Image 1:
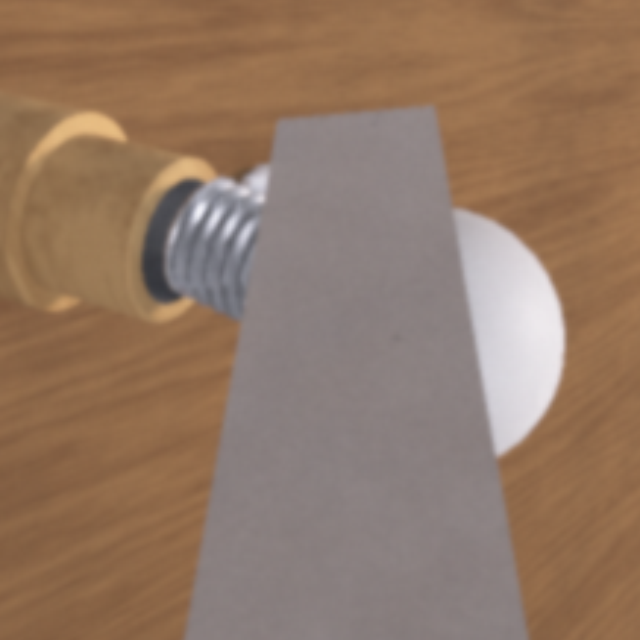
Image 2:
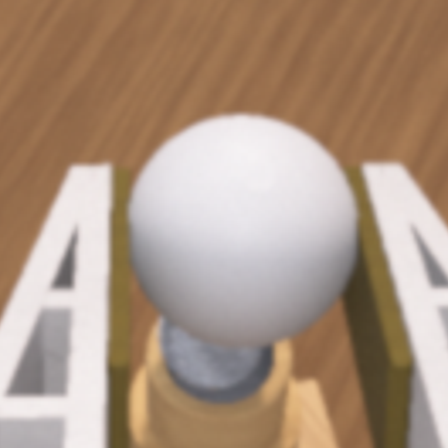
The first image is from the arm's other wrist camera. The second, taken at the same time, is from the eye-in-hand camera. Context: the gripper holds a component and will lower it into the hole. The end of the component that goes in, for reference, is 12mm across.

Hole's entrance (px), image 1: (180, 240)
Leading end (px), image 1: (200, 234)
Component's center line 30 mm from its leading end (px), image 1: (472, 355)
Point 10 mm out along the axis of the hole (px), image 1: (267, 264)
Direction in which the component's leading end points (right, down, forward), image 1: [-0.82, -0.27, 0.51]
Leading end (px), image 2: (209, 340)
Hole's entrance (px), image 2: (219, 353)
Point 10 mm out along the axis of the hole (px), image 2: (222, 307)
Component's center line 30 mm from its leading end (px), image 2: (247, 211)
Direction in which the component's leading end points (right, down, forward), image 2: [-0.09, 0.53, 0.84]
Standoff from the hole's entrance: 2.4 mm
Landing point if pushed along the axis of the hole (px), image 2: (209, 350)
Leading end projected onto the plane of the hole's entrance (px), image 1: (180, 229)

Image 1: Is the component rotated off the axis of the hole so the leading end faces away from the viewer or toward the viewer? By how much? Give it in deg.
0 degrees

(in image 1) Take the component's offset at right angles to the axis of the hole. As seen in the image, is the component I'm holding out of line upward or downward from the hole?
upward

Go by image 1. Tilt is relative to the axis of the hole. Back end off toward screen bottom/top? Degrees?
Toward screen bottom, 7°
